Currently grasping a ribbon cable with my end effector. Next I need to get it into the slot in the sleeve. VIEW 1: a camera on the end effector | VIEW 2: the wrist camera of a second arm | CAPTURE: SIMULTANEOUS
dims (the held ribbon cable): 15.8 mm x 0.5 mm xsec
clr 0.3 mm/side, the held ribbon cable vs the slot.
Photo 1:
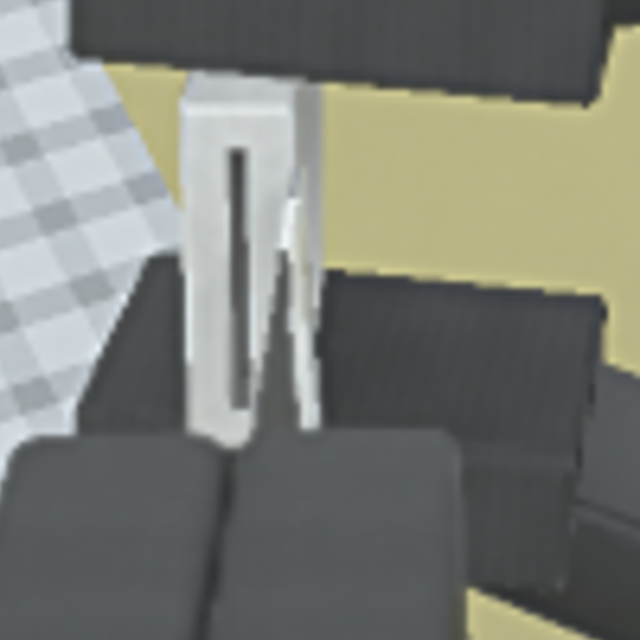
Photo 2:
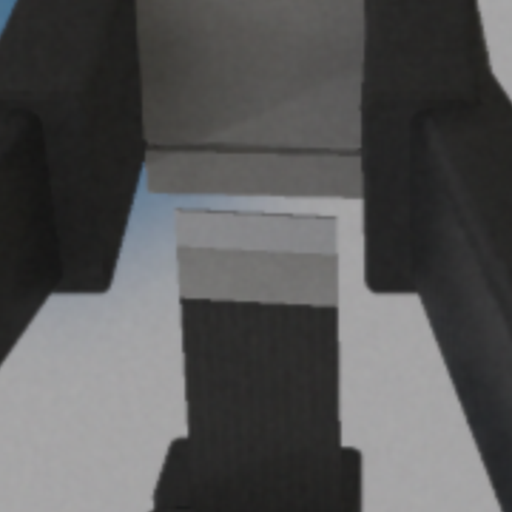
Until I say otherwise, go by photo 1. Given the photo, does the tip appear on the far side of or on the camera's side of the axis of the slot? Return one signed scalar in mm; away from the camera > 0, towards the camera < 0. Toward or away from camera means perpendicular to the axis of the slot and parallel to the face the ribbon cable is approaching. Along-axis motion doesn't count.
-0.7
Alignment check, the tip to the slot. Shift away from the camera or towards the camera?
away
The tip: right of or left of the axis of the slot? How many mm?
3.7 mm right
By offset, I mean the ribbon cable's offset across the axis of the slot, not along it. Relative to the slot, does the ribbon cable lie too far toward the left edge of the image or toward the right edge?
It lies too far toward the right edge.
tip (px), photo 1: (306, 294)
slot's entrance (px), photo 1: (239, 284)
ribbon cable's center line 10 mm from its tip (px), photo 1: (293, 383)
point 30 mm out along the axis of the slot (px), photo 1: (184, 579)
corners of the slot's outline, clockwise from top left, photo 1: (226, 151), (245, 151), (252, 412), (234, 412)
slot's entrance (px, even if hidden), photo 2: (261, 180)
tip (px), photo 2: (255, 213)
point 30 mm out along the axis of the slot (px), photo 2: (270, 426)
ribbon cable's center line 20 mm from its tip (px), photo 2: (261, 383)
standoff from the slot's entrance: 1.2 mm
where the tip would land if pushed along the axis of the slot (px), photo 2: (255, 202)
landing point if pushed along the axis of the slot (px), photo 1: (308, 283)
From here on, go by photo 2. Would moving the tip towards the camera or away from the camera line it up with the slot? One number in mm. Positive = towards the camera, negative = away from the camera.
-3.7
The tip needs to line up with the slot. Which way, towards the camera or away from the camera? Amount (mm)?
3.7 mm away
